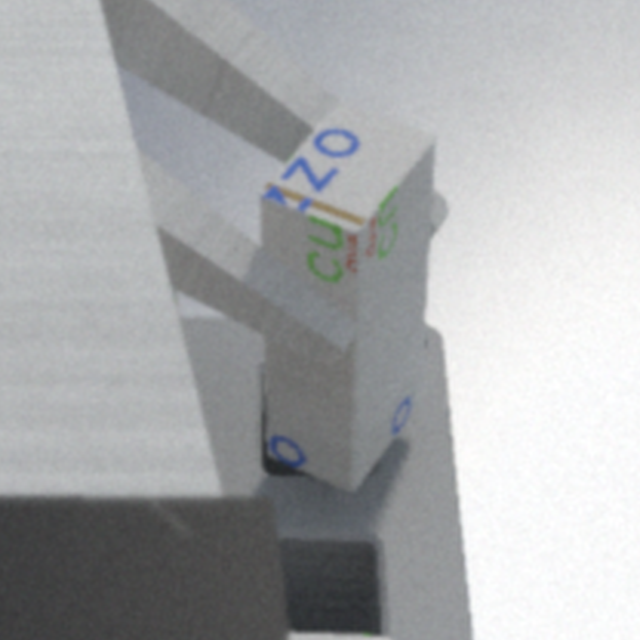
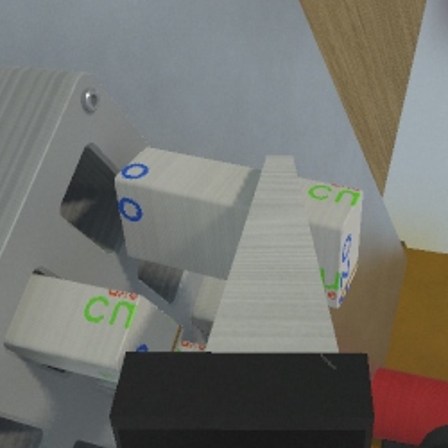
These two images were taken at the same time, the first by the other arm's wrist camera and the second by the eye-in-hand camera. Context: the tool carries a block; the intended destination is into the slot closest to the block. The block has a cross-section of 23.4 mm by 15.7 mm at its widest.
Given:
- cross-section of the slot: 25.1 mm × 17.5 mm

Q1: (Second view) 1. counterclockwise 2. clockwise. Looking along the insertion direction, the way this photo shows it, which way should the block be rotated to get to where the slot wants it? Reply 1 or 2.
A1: 1
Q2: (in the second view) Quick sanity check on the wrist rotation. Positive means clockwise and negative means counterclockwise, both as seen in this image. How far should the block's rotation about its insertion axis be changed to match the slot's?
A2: -30.7°
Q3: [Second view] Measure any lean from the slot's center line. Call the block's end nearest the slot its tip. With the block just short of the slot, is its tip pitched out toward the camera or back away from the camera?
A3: Out toward the camera
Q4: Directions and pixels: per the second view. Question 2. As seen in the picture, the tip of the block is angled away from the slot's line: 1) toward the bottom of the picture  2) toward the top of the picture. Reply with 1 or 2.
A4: 2
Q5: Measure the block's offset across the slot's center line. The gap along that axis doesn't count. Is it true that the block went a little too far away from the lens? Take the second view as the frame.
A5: Yes
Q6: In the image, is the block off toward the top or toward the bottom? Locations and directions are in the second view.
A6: Top
